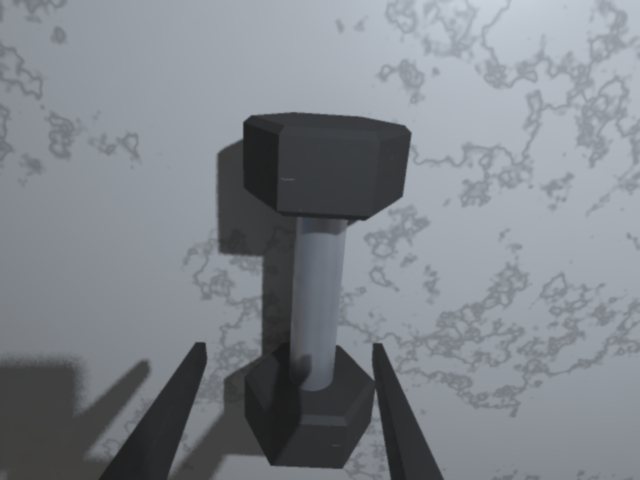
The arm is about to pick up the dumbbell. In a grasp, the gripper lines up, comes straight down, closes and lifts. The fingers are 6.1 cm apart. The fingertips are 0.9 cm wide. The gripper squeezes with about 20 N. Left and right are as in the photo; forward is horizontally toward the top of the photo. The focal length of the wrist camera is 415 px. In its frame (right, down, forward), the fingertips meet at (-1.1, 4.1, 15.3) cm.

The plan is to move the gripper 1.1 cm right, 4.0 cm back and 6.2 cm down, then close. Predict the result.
It swings in the fingers, since they grip too far from its center of mass.

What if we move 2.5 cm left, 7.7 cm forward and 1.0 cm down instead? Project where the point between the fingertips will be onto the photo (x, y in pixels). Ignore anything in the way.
(207, 133)

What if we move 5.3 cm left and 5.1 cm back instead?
(165, 453)

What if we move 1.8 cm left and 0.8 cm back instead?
(241, 368)

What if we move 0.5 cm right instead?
(302, 351)

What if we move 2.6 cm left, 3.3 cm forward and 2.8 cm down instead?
(226, 240)

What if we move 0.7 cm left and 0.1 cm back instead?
(270, 353)
